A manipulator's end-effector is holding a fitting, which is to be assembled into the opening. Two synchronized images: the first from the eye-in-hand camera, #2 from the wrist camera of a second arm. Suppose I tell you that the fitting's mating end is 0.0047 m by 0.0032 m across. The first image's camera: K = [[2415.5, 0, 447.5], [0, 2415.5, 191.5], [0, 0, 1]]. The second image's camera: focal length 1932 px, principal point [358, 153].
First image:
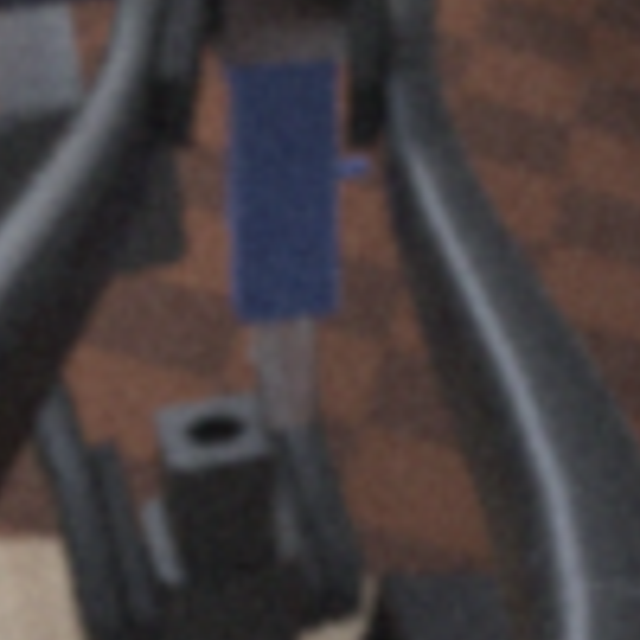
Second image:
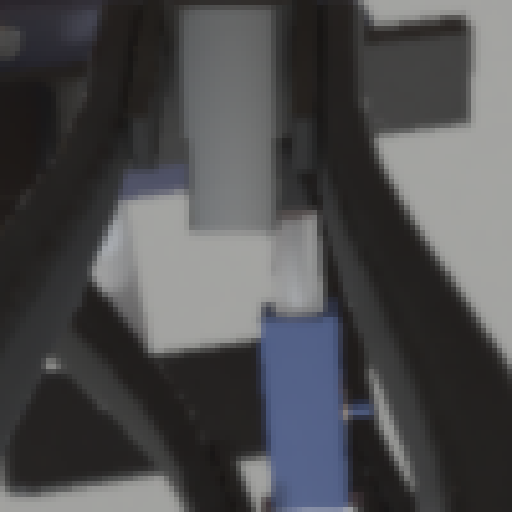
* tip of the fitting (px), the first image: [285, 417]
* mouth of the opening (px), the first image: [215, 430]
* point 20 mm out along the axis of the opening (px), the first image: [206, 226]
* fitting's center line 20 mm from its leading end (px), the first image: [282, 184]
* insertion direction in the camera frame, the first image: [-0.02, 0.80, 0.60]
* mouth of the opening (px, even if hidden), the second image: [235, 213]
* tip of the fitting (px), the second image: [292, 214]
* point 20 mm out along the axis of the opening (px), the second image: [240, 384]
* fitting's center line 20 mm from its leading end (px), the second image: [305, 405]
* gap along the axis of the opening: 0.5 mm
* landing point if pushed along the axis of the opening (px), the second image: [292, 210]
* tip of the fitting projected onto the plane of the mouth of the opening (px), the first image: [285, 422]
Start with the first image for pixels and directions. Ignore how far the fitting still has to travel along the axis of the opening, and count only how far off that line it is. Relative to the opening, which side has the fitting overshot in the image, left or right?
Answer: Right
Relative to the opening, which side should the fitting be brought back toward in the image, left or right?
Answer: Left
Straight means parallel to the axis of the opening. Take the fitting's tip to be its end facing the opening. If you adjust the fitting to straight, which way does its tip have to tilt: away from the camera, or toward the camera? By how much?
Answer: Away from the camera, 11.9 degrees
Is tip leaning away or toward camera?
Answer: toward
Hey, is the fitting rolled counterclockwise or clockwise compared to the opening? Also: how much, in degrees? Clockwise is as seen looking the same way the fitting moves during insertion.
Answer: Can't tell exactly from this view: somewhere between 22.0° clockwise and 15.0° counterclockwise. I'd look again from closer, or from another side.
